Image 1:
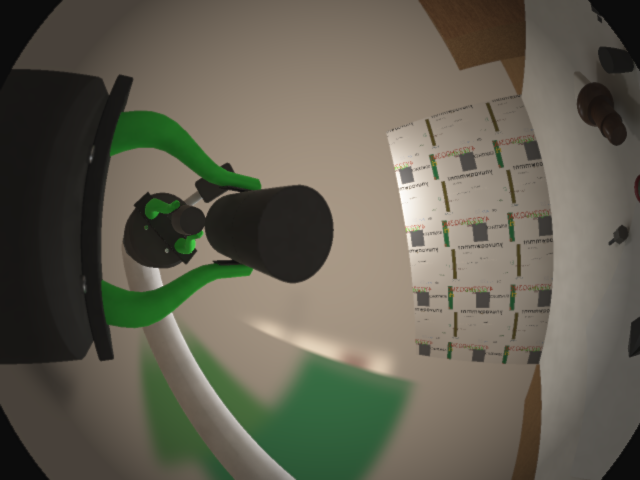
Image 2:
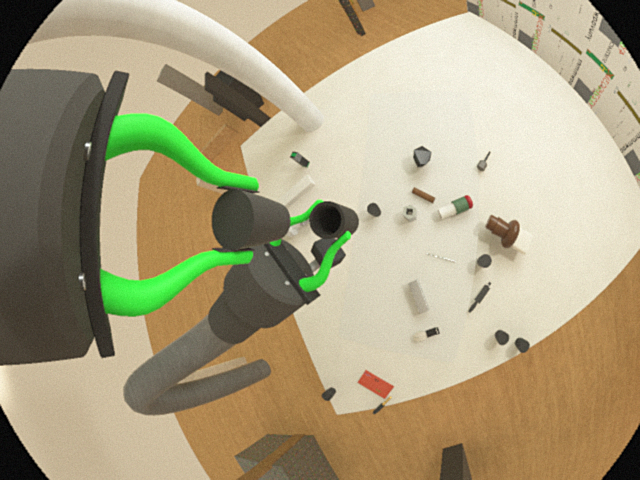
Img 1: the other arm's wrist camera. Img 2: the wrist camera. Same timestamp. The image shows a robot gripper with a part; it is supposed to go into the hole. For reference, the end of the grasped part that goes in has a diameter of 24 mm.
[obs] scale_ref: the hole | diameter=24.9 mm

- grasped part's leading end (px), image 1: [192, 220]
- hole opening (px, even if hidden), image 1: [233, 225]
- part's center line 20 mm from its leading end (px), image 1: [187, 220]
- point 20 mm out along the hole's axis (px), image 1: [220, 223]
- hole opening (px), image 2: [326, 219]
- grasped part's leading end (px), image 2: [274, 221]
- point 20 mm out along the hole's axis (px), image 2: [316, 218]
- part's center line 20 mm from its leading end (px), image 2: [249, 220]
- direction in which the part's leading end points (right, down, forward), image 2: [0.36, -0.07, 0.93]
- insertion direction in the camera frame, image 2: [0.36, -0.07, 0.93]
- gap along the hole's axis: 67 mm
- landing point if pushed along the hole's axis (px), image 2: [321, 223]
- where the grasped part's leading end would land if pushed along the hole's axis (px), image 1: [223, 225]
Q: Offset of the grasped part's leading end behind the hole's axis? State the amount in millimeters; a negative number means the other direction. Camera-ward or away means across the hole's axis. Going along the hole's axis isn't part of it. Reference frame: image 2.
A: 4
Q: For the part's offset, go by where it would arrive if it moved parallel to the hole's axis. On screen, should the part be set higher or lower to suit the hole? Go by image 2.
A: higher
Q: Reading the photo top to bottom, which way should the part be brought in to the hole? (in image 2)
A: Toward the top
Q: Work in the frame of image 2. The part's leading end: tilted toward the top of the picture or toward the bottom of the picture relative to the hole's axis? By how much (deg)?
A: 0 deg
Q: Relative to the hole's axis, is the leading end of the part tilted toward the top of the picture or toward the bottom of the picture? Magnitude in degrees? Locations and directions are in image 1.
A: 0 deg
